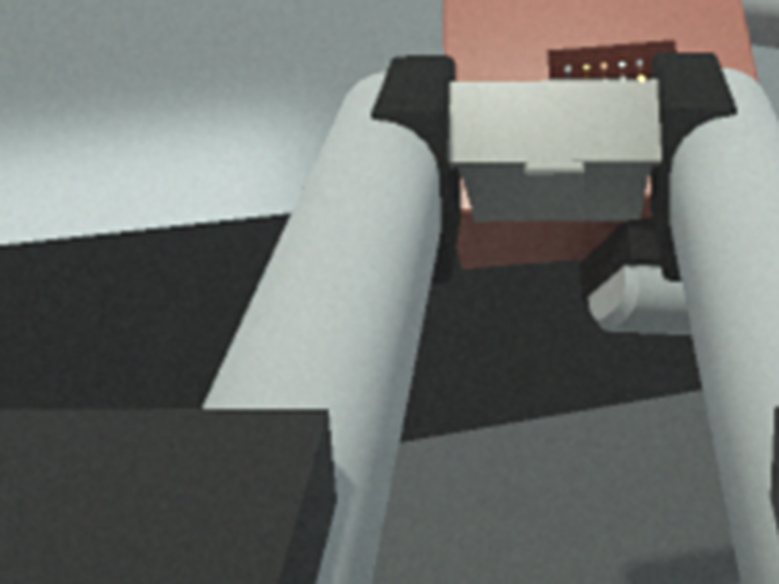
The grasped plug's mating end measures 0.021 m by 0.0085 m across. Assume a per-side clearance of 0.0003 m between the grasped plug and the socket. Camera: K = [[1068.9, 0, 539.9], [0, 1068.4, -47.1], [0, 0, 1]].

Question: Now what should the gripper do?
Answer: Tilt the grasped plug's tail end 8° away from the camera, pivoting on its leading end. Turn it 4° counterclockwise, as seen from its tail end. Move the grasped plug 9 mm right and 32 mm away from the camera. Then push it straight in.
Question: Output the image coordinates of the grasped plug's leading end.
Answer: x=556, y=188
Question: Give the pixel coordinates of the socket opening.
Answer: x=613, y=68
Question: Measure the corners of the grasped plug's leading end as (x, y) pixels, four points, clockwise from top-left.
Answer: x=476, y=157, x=636, y=155, x=639, y=220, x=474, y=222
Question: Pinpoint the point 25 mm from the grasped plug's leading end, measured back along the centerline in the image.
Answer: x=554, y=125
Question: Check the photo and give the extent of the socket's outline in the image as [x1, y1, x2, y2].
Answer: [546, 39, 683, 98]
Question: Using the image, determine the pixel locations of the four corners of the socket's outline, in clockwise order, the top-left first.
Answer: x=546, y=50, x=675, y=39, x=683, y=87, x=550, y=98
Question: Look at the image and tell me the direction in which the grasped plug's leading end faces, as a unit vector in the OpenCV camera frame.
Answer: [0.02, 0.47, 0.88]
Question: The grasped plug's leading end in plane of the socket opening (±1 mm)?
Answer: No
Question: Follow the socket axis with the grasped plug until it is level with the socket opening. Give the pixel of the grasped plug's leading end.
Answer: x=562, y=257
